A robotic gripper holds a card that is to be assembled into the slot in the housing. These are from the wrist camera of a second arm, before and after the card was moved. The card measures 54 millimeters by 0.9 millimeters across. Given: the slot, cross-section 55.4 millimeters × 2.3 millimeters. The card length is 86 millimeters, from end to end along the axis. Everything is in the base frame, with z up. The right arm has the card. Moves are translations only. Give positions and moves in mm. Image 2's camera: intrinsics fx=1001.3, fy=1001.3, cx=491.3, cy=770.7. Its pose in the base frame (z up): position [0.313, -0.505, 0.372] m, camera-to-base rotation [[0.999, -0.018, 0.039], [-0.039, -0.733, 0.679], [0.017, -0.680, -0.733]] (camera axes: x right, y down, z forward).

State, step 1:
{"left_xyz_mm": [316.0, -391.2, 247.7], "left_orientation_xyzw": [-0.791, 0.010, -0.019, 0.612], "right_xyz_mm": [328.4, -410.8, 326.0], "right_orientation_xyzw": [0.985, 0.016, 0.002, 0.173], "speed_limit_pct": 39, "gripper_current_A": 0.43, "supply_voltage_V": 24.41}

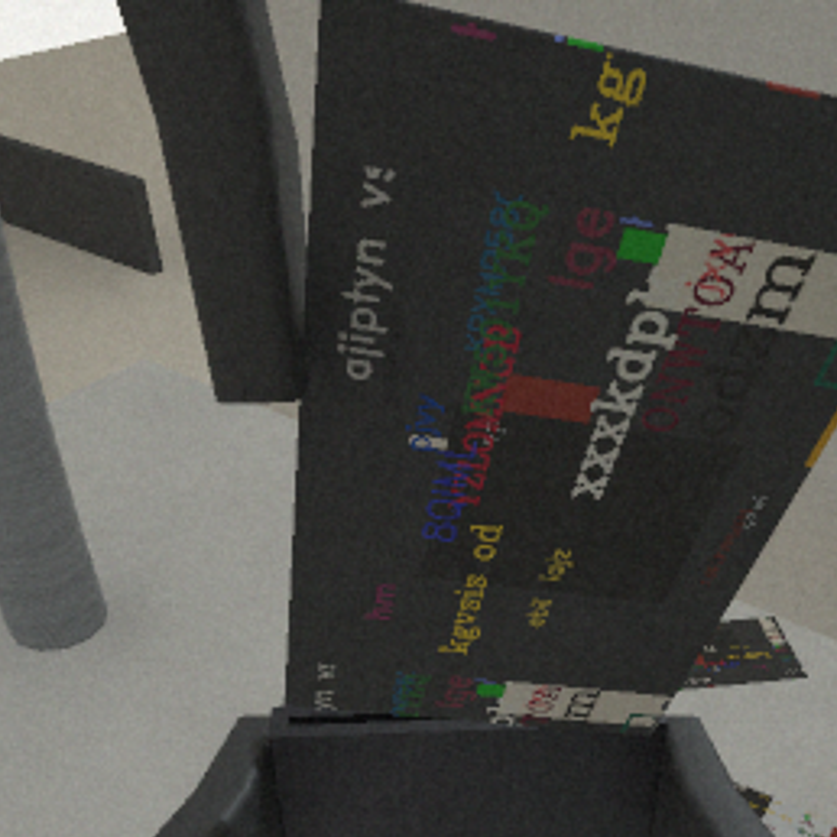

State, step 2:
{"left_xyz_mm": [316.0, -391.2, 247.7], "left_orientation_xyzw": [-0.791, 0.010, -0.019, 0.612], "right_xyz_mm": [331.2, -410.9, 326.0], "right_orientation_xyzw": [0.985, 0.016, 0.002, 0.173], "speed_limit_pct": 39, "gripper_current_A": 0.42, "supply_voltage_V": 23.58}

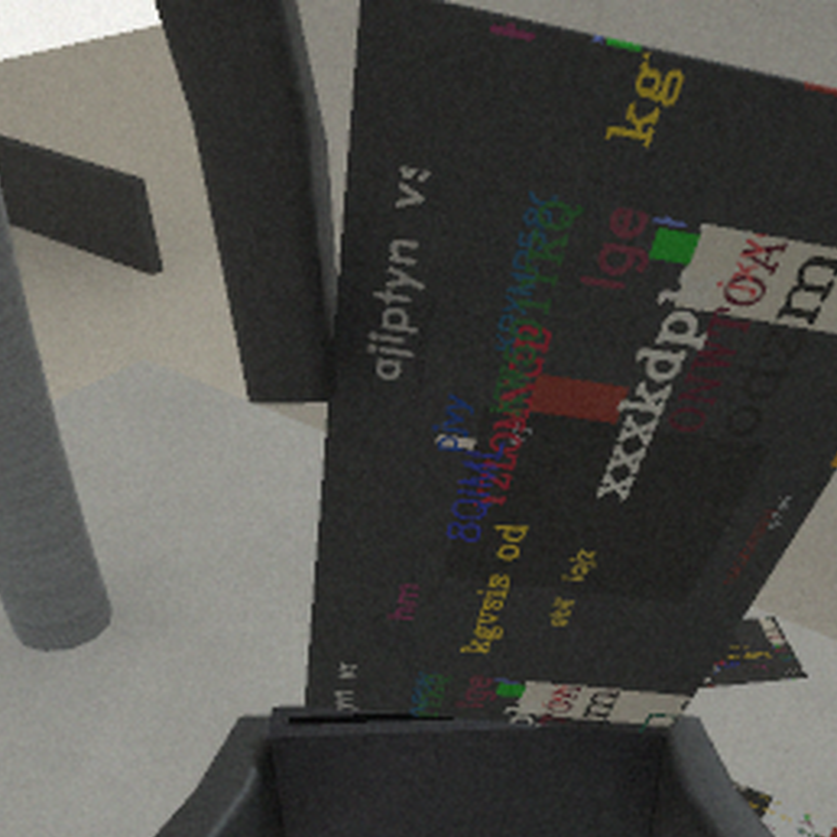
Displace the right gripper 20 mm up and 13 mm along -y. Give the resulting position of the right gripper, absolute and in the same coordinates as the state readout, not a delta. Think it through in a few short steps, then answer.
Now at [331.2, -410.9, 326.0]
Move by [0.0, -13.0, 20.0]
x: 331.2 + 0.0 = 331.2
y: -410.9 - 13.0 = -423.9
z: 326.0 + 20.0 = 346.0
Answer: [331.2, -423.9, 346.0]
